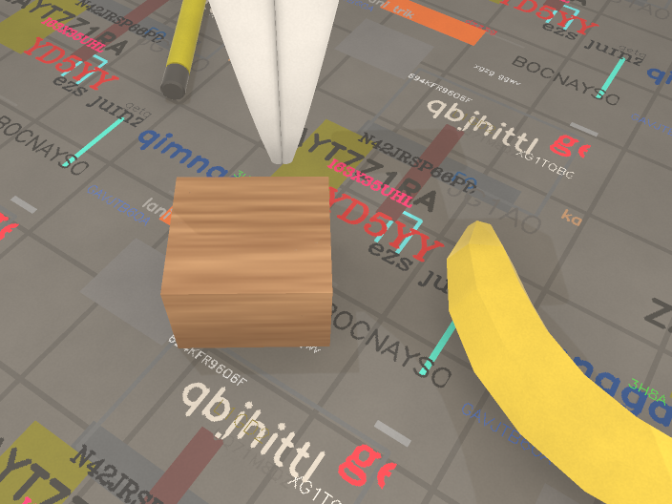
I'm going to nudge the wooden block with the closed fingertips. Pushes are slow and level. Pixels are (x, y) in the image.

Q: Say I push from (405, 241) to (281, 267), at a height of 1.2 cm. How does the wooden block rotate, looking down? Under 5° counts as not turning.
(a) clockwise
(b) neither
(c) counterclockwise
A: b

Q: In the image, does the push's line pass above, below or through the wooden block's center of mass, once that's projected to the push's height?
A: Through it

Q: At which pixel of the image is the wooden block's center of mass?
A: (253, 262)

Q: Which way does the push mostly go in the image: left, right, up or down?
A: left
